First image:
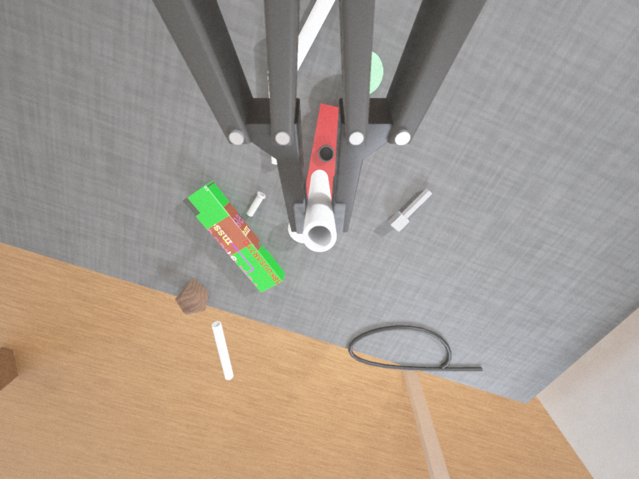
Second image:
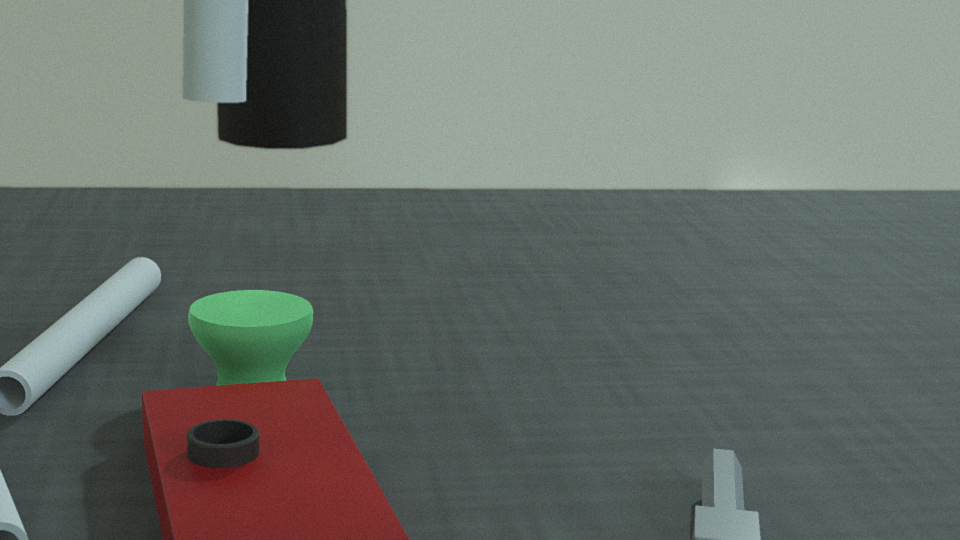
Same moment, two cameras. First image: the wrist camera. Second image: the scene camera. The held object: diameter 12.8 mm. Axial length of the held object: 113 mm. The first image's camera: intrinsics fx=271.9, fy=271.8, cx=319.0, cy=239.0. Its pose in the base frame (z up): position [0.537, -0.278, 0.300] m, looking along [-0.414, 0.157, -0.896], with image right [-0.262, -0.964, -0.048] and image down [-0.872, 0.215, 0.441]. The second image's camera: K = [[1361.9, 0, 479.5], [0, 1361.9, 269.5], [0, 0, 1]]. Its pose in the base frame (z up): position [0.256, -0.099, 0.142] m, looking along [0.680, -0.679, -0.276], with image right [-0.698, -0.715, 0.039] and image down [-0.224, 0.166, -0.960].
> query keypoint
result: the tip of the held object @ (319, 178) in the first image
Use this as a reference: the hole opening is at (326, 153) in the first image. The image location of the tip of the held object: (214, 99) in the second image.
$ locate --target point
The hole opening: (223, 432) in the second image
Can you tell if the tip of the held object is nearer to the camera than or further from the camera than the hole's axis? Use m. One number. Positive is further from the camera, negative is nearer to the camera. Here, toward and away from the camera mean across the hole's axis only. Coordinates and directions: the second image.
-0.007
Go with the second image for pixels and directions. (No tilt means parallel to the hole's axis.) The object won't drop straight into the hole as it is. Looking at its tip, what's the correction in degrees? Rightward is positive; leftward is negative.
+1.8°
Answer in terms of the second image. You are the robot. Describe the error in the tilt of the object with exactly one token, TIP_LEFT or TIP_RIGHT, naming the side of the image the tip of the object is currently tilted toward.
TIP_LEFT
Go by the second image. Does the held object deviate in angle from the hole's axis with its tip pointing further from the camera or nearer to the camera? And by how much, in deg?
Nearer, 3.3°
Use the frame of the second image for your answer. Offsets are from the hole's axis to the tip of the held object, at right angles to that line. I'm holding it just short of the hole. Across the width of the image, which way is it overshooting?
To the left.
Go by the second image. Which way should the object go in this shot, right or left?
It should go right.
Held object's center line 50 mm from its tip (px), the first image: (319, 195)
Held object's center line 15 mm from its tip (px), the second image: (215, 25)
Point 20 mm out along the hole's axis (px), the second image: (221, 348)
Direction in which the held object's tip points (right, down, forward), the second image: [-0.06, 0.97, 0.22]
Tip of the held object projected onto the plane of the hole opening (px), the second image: (219, 444)
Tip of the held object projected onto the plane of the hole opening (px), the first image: (323, 160)
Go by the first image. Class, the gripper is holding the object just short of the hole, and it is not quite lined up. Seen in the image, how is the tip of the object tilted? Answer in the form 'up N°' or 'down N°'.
down 2.5°
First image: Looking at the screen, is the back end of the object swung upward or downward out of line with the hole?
upward
